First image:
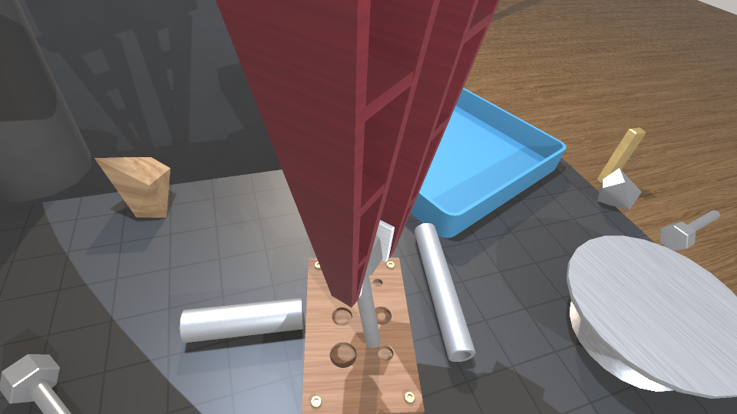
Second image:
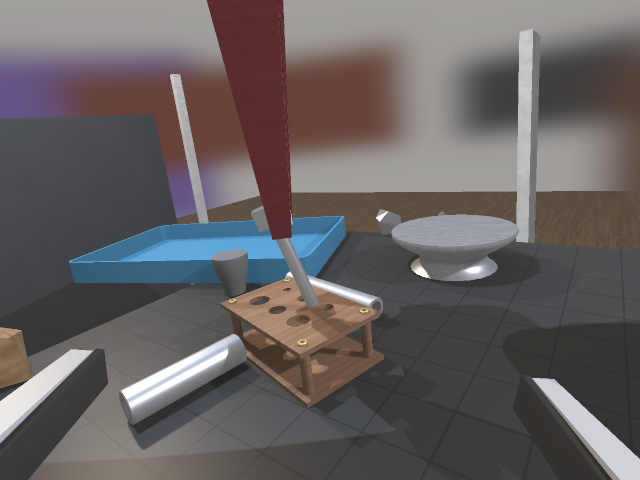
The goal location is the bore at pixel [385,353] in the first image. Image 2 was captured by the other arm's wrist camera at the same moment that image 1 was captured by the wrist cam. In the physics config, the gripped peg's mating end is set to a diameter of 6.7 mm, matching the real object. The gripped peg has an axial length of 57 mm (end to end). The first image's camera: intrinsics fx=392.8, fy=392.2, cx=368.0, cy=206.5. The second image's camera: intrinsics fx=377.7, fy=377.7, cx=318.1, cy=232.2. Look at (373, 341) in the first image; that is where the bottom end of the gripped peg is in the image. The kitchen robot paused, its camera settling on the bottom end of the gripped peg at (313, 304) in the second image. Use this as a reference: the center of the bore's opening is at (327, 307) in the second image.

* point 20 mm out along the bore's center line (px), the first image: (391, 331)
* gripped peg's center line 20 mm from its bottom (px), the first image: (367, 310)
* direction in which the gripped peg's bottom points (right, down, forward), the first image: [0.13, 0.84, 0.53]
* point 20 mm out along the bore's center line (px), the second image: (322, 271)
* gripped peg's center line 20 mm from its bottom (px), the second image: (297, 270)
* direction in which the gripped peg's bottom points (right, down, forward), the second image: [0.40, 0.90, 0.18]
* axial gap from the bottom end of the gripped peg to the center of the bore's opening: 2.4 mm
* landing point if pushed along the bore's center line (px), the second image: (313, 308)
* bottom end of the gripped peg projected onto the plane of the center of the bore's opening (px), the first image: (372, 344)
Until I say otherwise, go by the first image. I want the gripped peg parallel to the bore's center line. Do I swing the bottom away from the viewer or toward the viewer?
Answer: away
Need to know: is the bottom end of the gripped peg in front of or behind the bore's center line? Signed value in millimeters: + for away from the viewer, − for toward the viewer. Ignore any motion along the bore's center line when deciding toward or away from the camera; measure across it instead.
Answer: 2.6
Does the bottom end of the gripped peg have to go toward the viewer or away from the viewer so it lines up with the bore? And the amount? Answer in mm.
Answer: 2.6 mm toward
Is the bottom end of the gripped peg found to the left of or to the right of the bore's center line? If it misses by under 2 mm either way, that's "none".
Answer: left
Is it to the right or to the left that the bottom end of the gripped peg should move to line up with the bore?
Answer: right
